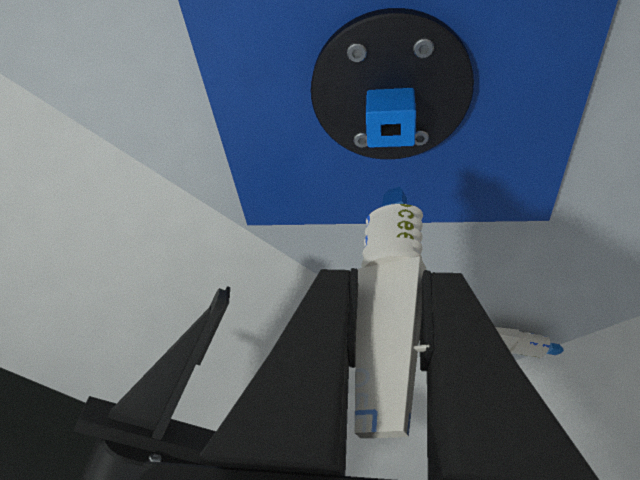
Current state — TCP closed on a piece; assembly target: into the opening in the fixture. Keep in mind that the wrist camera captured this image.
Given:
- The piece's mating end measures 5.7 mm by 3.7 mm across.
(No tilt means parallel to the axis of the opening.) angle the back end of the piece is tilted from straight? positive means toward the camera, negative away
-2.2°
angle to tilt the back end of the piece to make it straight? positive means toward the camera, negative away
+2.2°
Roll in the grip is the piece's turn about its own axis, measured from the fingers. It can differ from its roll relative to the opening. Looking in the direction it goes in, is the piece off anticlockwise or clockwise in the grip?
anticlockwise
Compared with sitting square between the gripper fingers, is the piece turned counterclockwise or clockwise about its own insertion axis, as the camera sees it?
Counterclockwise
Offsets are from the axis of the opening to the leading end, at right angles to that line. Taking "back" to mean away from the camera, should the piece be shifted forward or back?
forward
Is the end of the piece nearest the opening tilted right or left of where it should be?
right
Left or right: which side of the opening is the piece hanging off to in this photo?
right
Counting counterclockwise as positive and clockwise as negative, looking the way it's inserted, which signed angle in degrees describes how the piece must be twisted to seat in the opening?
-20.9°
